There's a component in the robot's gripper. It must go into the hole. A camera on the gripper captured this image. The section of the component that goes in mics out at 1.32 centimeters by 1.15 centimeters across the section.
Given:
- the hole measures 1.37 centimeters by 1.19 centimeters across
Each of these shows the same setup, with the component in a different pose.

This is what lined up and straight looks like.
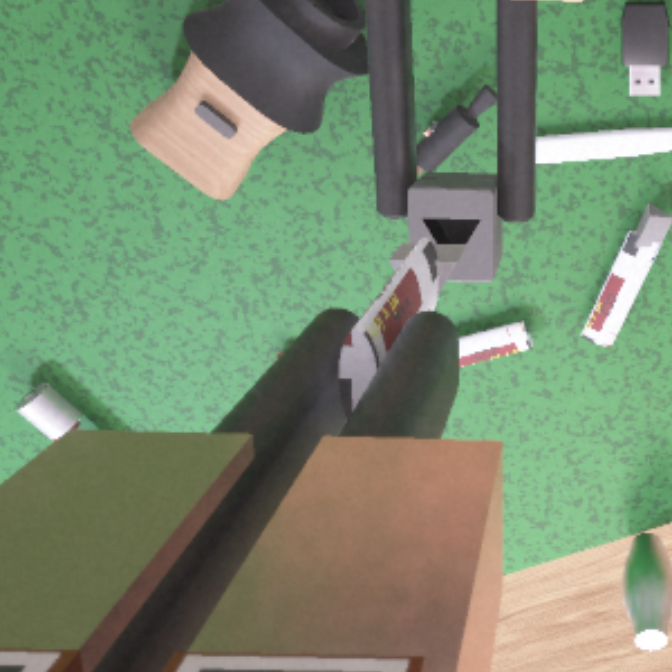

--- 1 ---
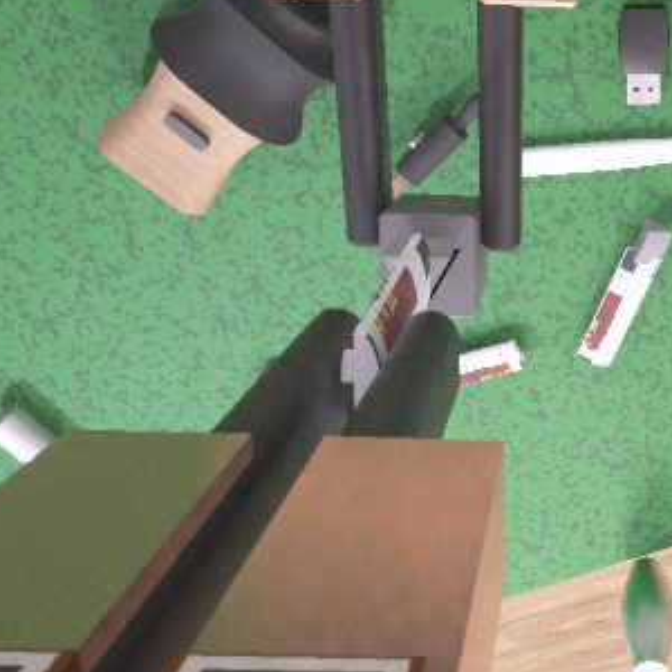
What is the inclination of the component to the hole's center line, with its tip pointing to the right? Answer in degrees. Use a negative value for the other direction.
-2

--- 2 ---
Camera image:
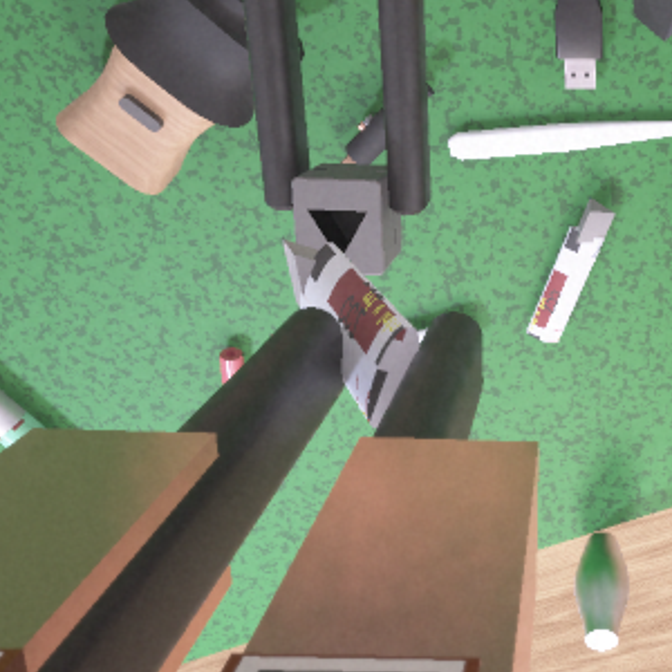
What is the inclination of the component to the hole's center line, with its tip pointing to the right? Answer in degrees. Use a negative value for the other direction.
-24
